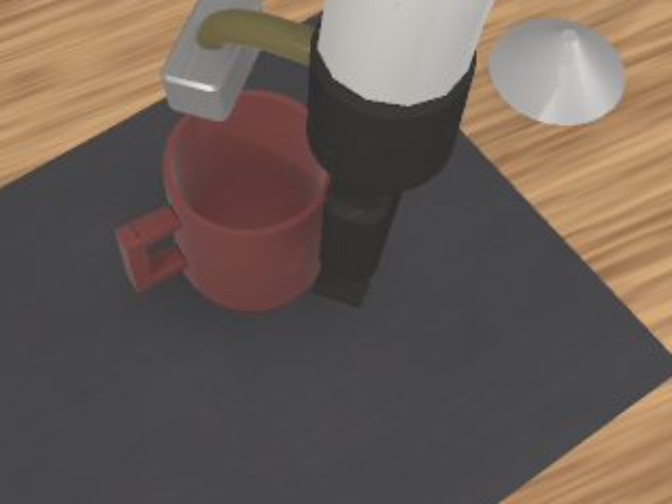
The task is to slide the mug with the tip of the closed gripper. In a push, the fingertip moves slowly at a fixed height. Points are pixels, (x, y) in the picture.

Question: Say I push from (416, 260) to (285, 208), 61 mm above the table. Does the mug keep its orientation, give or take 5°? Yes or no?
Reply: Yes
